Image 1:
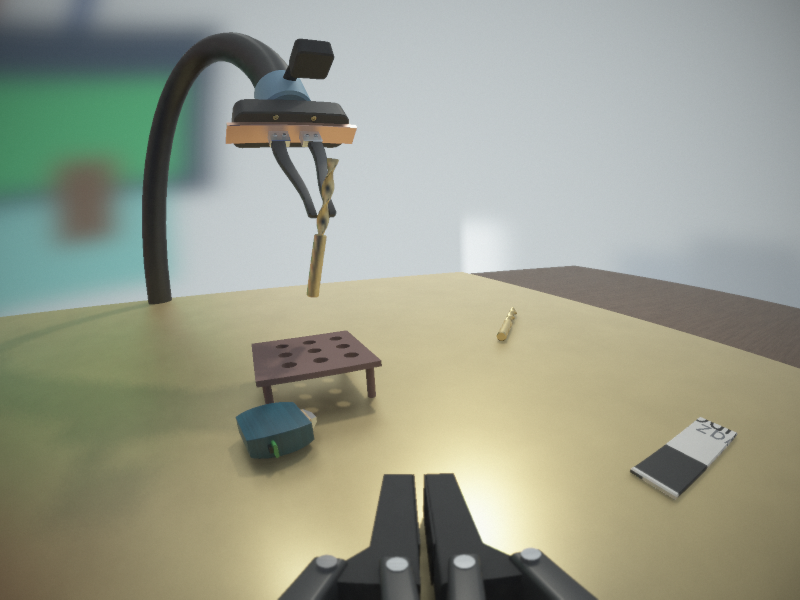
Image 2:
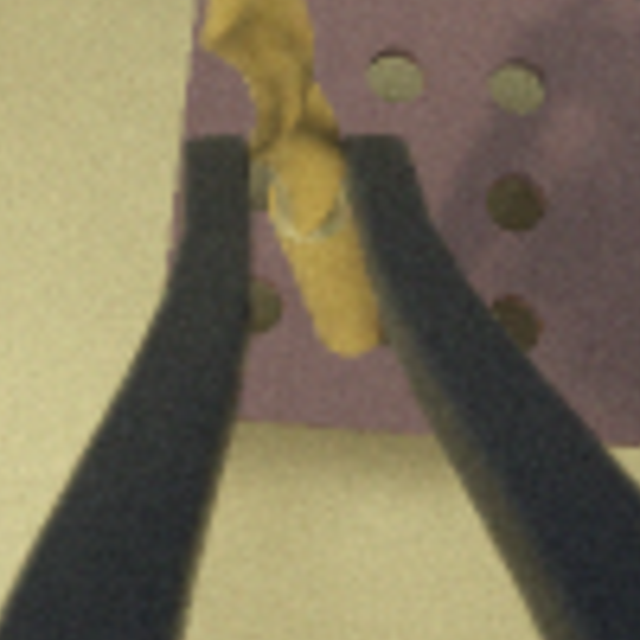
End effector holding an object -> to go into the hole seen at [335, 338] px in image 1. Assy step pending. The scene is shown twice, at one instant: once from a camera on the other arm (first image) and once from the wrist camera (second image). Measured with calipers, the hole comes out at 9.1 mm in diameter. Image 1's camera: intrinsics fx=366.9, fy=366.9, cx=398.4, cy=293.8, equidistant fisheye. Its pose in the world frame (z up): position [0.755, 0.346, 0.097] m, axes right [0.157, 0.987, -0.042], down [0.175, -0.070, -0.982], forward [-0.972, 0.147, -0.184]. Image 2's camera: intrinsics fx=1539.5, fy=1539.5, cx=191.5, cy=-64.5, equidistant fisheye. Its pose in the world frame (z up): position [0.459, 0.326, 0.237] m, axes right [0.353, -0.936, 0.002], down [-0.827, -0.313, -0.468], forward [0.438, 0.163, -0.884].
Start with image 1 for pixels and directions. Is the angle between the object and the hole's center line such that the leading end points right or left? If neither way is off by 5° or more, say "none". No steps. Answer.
Left
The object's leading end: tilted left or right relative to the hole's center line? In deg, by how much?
Left, 11.7°
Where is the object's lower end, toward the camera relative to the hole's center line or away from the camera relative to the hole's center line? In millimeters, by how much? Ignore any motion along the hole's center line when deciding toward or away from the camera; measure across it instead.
Away, 6.3 mm
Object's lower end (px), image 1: (312, 296)
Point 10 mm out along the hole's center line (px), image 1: (334, 324)
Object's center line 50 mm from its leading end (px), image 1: (322, 223)
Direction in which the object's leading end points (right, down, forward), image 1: [-0.16, 0.98, 0.14]
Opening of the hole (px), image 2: (251, 305)
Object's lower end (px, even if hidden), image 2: (352, 323)
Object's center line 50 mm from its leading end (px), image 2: (300, 167)
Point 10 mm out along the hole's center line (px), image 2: (254, 287)
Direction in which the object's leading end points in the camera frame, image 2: [0.19, 0.52, 0.84]
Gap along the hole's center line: 29.4 mm
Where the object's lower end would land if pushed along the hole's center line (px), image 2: (331, 372)
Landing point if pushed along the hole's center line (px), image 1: (316, 337)
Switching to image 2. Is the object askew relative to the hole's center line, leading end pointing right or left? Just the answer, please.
Right
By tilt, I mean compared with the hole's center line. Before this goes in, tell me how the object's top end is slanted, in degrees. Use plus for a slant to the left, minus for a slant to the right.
+11.0°
